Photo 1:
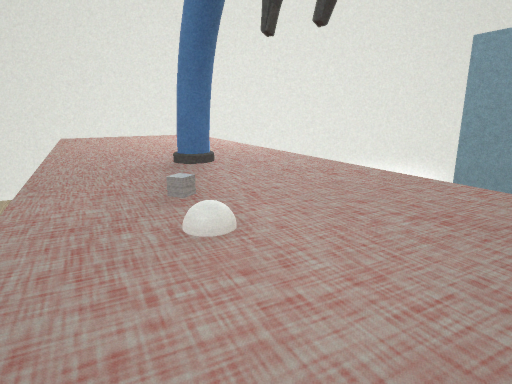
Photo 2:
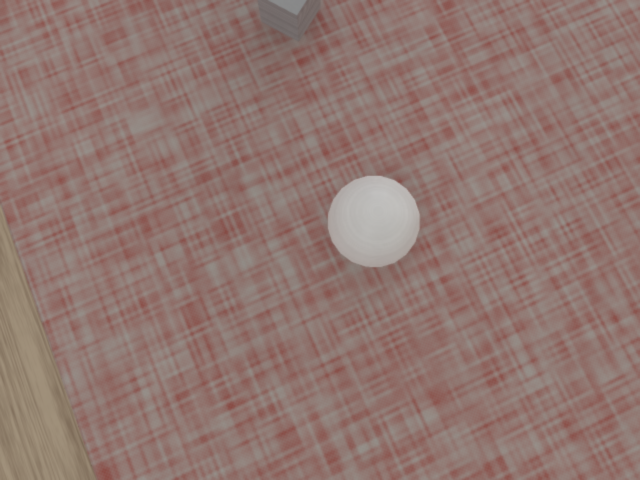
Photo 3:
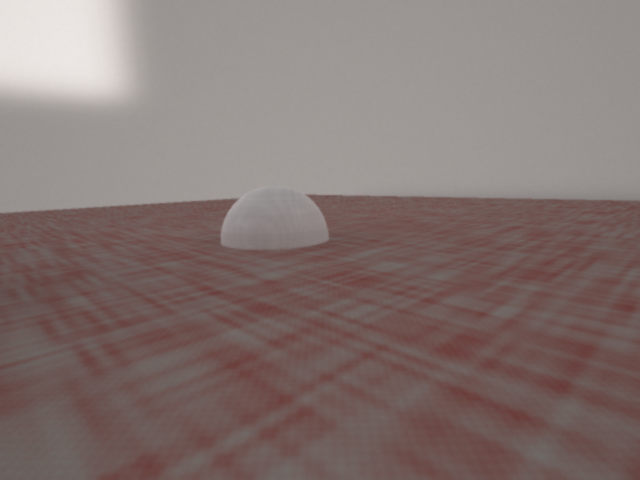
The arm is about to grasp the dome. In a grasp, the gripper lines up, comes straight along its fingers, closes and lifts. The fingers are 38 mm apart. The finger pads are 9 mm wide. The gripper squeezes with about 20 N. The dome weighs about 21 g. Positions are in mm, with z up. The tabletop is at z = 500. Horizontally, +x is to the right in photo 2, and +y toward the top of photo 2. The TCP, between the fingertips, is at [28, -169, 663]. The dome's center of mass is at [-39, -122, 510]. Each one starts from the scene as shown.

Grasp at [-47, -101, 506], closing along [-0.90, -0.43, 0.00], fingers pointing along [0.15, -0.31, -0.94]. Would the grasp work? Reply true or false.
false

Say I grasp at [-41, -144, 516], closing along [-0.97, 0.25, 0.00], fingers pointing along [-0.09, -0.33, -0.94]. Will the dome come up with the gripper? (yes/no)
no

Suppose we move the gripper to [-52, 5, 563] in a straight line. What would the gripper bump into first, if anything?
Nothing
